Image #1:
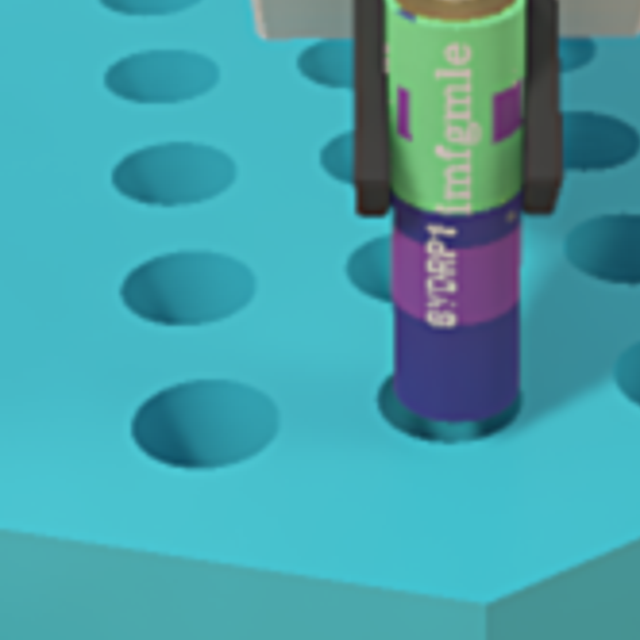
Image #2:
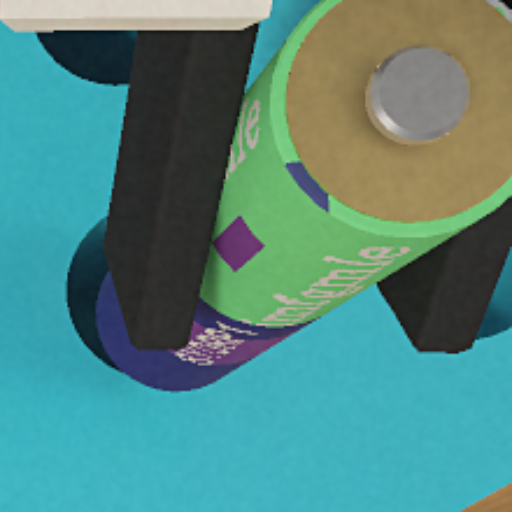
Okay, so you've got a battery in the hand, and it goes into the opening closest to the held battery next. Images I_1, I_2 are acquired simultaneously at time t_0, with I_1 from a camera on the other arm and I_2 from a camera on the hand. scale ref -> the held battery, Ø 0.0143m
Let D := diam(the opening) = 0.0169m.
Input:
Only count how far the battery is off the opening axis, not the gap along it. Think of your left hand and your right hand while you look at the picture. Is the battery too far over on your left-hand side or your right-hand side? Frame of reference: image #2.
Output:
It's too far over on the right-hand side.
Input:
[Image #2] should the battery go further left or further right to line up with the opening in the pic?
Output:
further left
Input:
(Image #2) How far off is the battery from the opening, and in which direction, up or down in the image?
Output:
3 mm down
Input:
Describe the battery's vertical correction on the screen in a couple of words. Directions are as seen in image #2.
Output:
Move it up
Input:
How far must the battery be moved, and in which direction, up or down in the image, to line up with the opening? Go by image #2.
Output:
3 mm up
